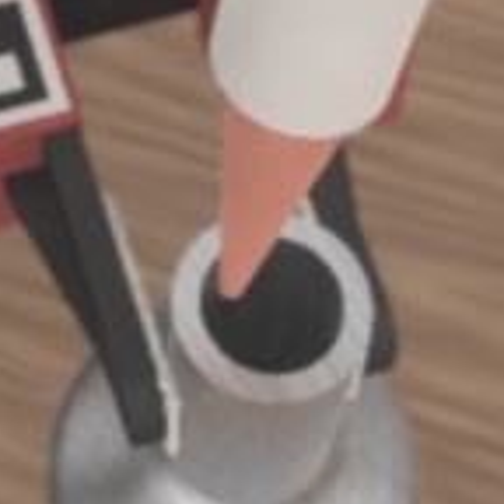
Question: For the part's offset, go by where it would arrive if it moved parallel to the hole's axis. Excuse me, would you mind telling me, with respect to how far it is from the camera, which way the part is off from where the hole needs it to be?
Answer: Too near the camera
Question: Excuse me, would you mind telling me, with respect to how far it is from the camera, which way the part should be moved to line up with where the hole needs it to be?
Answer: Farther from the camera
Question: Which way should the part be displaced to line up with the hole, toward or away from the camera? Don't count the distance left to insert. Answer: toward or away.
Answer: away
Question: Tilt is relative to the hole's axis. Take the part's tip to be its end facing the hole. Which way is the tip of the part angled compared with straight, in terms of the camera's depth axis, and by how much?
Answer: Toward the camera, 6°
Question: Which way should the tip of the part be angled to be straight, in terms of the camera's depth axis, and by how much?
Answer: Away from the camera, 6°
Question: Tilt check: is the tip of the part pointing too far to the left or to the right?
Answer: left
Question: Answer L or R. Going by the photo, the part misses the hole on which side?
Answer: L
